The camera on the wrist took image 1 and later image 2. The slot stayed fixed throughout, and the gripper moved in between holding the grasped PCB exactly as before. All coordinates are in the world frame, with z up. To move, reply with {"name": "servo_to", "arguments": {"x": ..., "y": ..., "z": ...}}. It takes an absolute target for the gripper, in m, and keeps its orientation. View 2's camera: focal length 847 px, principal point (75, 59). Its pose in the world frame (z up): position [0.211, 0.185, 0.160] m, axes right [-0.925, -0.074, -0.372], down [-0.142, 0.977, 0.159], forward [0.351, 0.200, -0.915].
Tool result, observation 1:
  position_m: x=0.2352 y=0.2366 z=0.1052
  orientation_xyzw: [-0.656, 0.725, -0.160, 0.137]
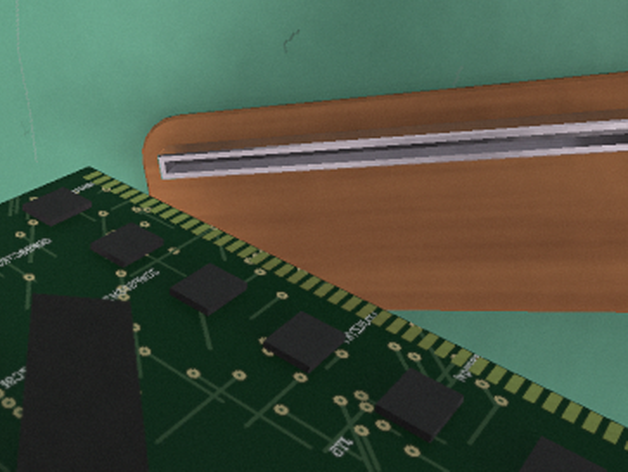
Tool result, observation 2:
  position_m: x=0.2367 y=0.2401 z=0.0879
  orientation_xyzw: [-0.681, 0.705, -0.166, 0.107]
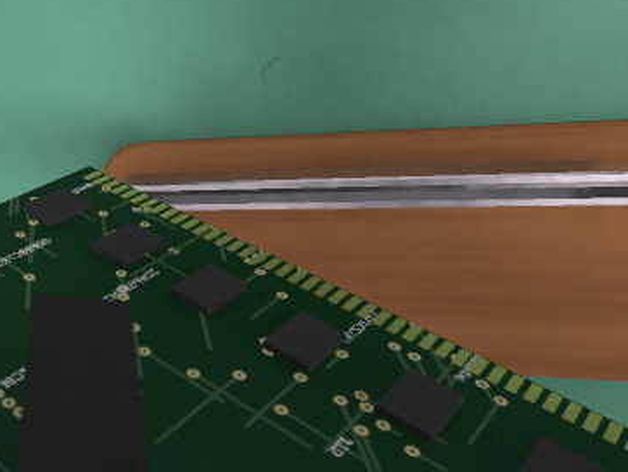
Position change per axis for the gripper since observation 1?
x=0.0015 y=0.0035 z=-0.0173

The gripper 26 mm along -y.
{"name": "servo_to", "arguments": {"x": 0.2367, "y": 0.2141, "z": 0.0879}}
